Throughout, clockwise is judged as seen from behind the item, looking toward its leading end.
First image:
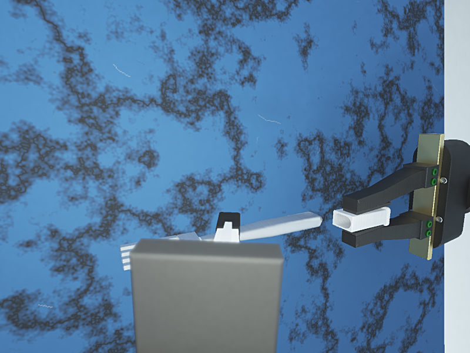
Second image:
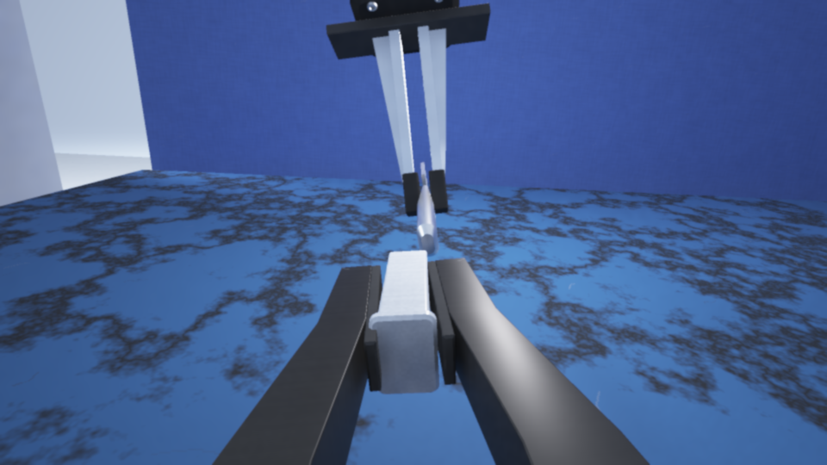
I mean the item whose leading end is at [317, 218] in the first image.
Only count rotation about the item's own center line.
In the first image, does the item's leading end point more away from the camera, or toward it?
away

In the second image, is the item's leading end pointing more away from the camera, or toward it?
toward
